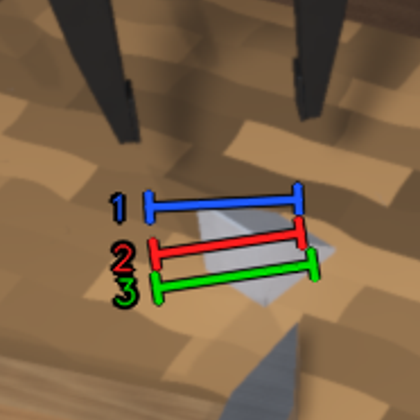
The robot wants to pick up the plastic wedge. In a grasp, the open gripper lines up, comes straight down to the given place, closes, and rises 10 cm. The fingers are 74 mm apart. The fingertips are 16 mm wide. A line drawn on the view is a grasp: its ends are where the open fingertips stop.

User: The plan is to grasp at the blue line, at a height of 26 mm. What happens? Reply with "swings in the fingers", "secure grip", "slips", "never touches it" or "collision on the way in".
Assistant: slips
